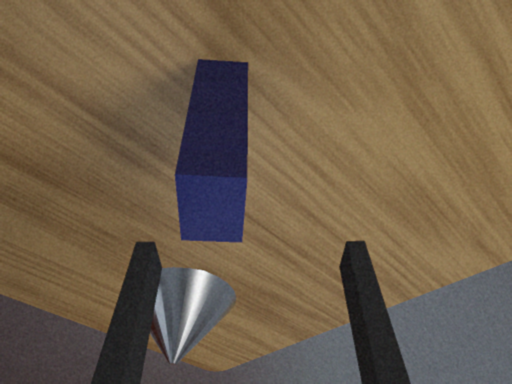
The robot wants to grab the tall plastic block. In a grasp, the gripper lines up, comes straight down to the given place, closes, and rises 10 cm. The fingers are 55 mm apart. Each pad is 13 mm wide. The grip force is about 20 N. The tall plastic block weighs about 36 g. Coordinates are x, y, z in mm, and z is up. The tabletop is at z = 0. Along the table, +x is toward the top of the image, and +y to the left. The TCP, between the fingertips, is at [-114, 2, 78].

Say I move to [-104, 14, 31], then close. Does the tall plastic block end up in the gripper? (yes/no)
yes
